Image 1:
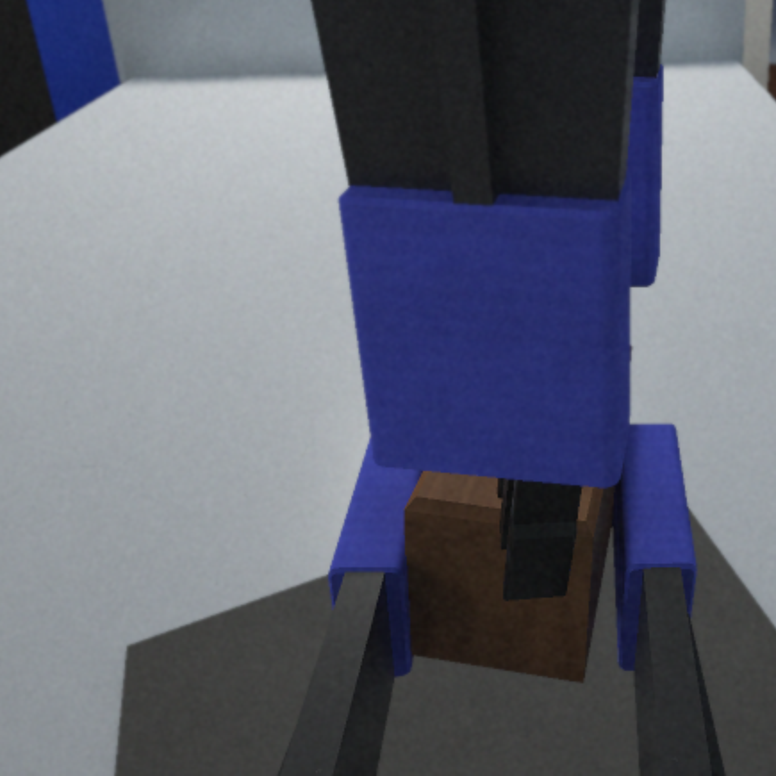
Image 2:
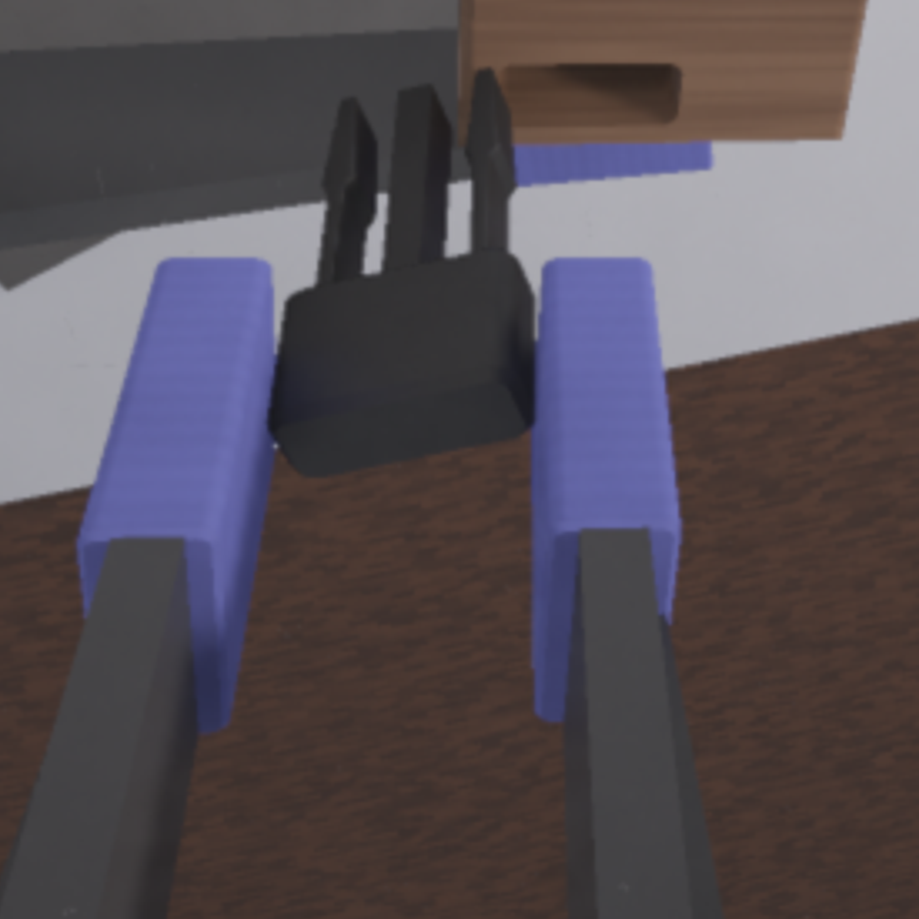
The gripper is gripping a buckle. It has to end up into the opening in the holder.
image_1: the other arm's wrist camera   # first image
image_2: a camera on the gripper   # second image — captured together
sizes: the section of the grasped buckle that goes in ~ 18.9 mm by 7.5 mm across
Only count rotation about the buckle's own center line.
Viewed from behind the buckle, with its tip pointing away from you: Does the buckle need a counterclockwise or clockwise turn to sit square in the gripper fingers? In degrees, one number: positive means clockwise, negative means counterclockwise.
18.2
